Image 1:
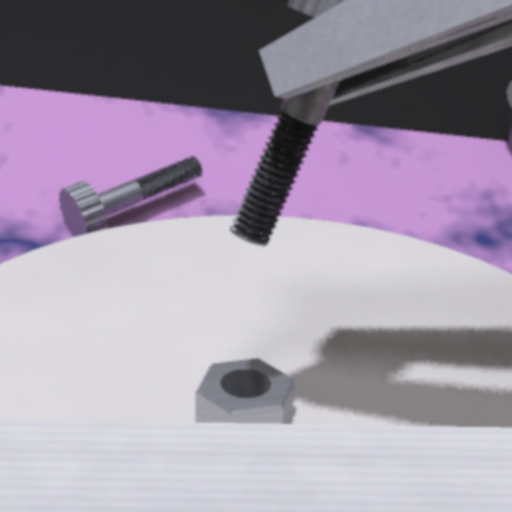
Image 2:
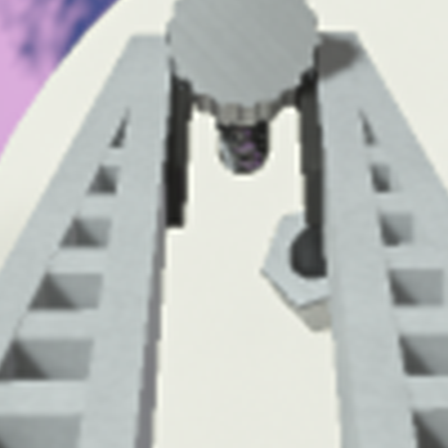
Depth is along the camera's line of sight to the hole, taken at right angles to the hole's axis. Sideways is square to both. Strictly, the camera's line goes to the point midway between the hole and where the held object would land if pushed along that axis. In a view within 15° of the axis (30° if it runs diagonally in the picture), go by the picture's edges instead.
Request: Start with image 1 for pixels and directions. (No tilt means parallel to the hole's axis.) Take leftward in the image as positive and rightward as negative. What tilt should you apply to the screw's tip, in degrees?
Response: -21°
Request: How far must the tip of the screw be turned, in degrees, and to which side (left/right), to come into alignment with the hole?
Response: 21 degrees, right
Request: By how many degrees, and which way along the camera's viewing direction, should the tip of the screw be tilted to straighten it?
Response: 12° away from the camera
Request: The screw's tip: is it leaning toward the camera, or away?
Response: toward
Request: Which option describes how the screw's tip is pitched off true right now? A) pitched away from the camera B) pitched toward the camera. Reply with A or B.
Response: B
